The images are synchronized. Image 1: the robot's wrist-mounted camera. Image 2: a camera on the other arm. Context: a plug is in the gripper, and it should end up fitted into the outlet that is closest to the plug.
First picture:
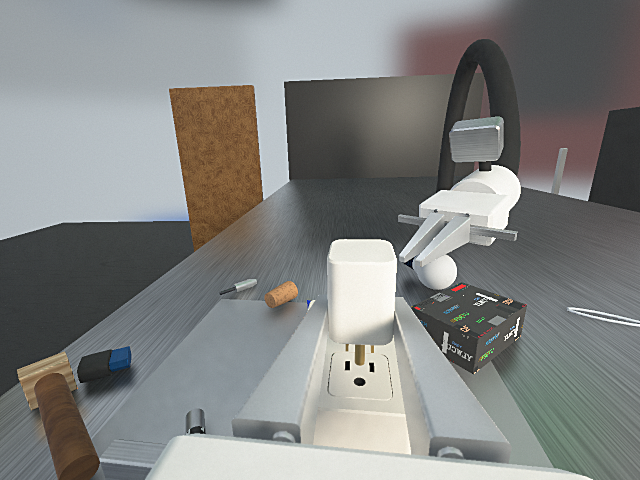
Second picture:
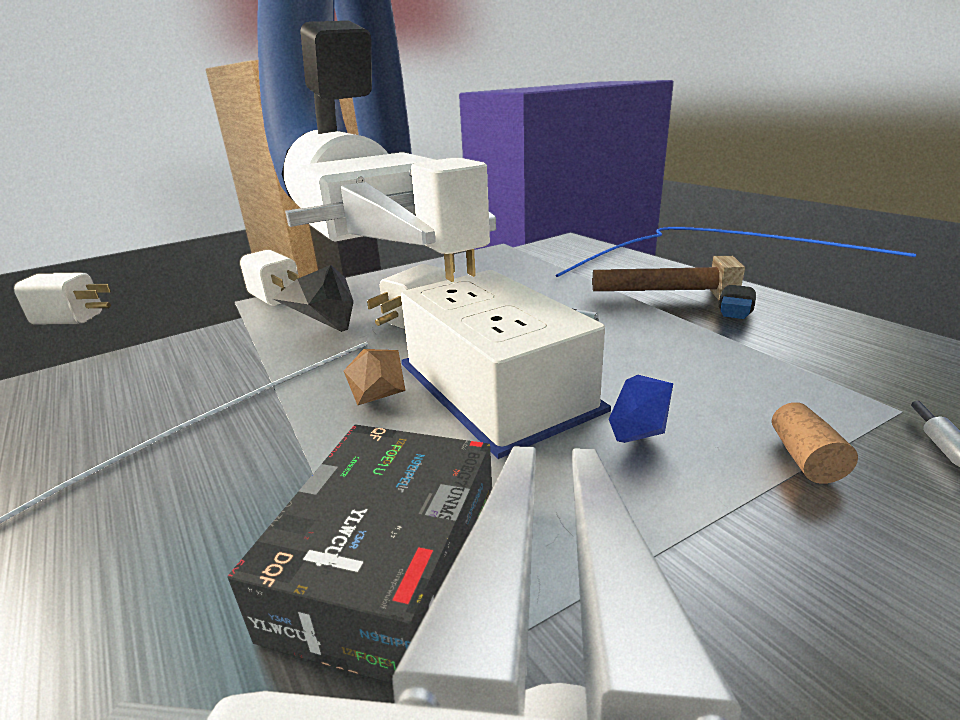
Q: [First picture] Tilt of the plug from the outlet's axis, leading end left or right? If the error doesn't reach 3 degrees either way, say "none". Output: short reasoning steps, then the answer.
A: Leading end at (359, 355)
50 mm back along its center line: (361, 261)
If it were straight, that would be at (361, 261)
The difference has a component of 0.0 px left
At about 2.24 px/mm, that's 0.0 / 2.24 = 0.0 mm
Its top leans asin(0.0 / 50) = 0° that way
Answer: none
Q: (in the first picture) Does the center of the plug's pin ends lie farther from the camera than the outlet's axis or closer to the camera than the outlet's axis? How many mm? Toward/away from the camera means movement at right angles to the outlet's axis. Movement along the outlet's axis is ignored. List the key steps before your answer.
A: The first picture: leading end at (359, 355), outlet at (359, 373)
The second picture: leading end at (456, 275), outlet at (457, 294)
Let g be the gap along the axis, d the offset away from the first picture's camera, and s the offset to the right in the first picture
s ≈ -0.2 mm
In the first picture it looks 8.3 mm out along the axis: 0.76 g + 0.65 d = 8.3
In the second picture it looks 10.0 mm out along the axis: 0.93 g - 0.33 d - 0.16 s = 10.0
Solving: g = 10.8 mm, d = 0.2 mm
Answer: Farther, 0.2 mm
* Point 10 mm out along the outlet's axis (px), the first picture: (359, 356)
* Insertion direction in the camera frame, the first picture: [0.03, 0.95, 0.30]
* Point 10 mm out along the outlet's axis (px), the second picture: (455, 276)
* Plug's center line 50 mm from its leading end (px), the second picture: (449, 176)
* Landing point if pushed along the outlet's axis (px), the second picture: (457, 294)
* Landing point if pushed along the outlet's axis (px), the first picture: (359, 373)
